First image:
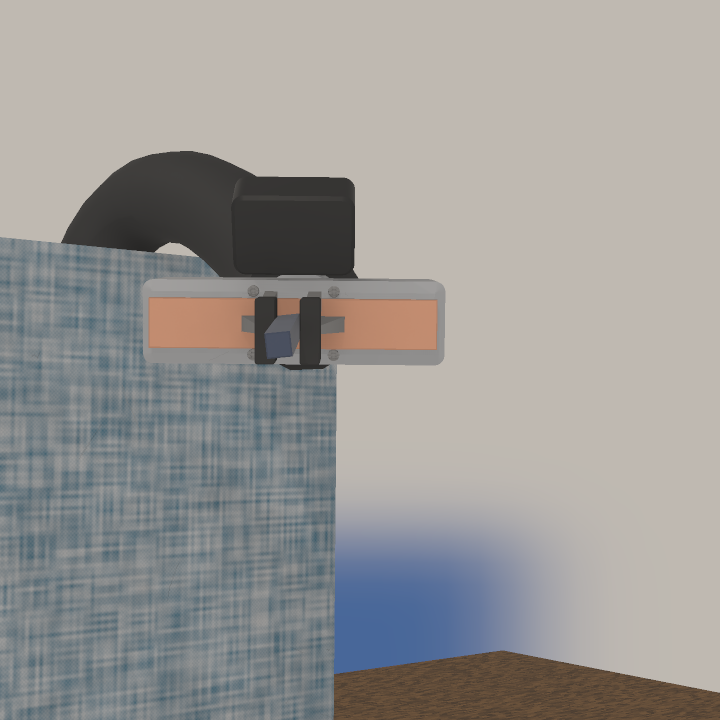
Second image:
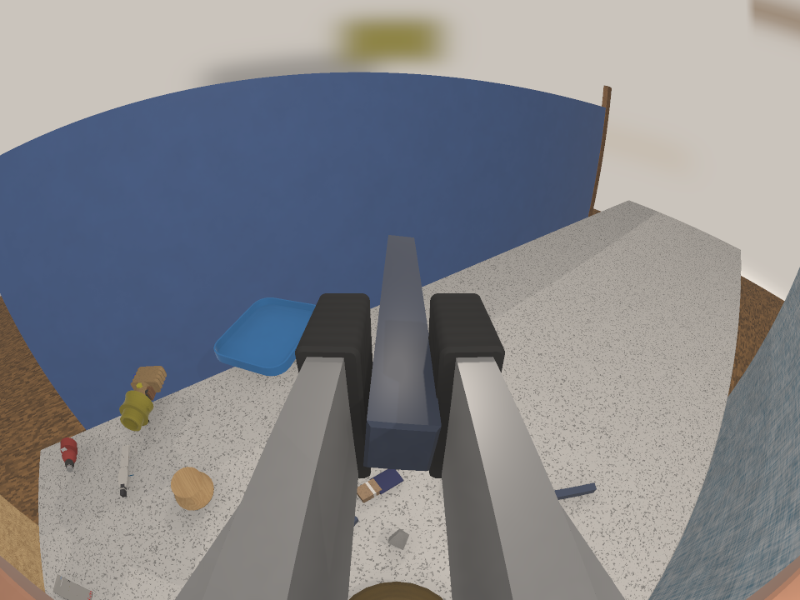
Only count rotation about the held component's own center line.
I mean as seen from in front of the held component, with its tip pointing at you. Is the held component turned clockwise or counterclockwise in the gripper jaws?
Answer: Counterclockwise

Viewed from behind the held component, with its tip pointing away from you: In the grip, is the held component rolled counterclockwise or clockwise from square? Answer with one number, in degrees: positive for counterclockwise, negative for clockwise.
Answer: -6
